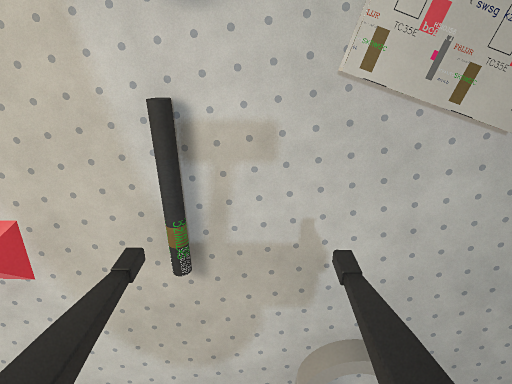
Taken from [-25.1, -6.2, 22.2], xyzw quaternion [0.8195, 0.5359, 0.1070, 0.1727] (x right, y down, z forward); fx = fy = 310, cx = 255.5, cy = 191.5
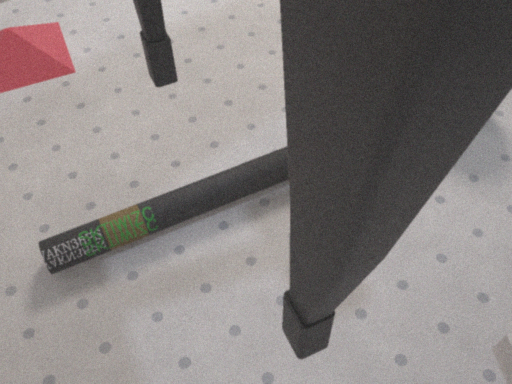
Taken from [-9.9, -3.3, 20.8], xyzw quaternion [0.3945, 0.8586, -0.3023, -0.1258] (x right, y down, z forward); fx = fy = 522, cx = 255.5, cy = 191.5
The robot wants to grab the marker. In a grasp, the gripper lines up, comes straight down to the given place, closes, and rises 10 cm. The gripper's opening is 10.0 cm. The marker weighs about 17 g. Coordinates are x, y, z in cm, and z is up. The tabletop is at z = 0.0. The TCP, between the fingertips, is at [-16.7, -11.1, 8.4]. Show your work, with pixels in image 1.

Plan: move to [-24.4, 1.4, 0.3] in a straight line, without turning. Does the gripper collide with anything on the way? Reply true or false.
Path of the gripper's tip: [238, 255] to [376, 14]
Height above the table: 8.4 cm to 0.3 cm
After 15.1 cm, a finger hits the notebook at [447, 42].
Answer: true
